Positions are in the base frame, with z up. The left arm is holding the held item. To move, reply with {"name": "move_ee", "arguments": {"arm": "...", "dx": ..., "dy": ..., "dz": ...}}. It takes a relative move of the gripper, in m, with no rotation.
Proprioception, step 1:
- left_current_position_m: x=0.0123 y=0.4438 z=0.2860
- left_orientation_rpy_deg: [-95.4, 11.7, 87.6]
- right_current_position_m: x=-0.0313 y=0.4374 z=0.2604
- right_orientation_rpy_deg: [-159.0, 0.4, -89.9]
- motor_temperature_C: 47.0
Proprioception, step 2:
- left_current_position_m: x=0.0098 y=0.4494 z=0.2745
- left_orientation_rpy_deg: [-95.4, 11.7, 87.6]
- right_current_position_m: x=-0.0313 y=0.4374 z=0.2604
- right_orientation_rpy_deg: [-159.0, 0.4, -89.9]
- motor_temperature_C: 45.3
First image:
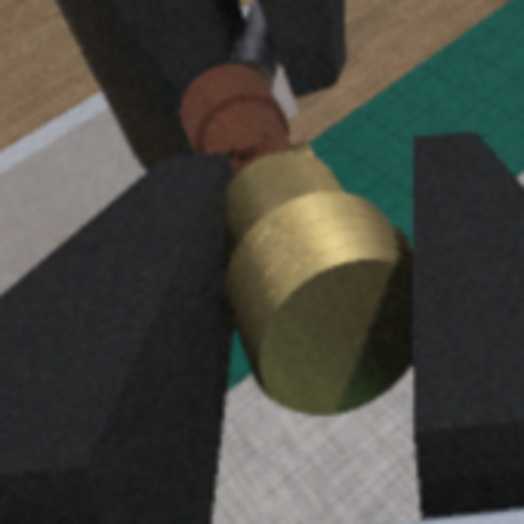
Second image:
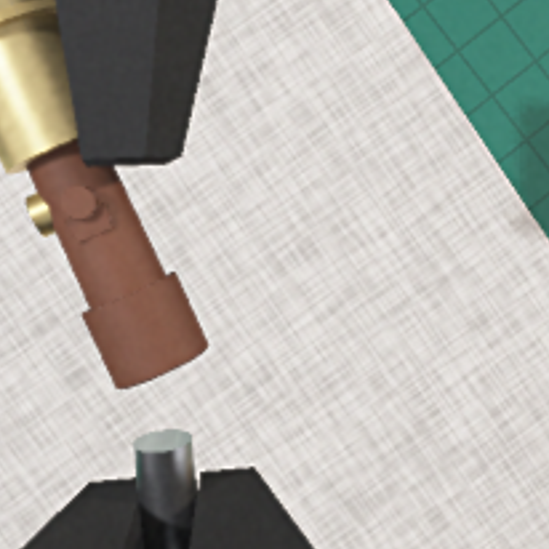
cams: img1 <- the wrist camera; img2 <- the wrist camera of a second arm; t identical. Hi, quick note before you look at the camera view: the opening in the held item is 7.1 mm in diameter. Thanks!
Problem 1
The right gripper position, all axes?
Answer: x=-0.0313 y=0.4374 z=0.2604

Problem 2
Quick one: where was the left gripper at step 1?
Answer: x=0.0123 y=0.4438 z=0.2860
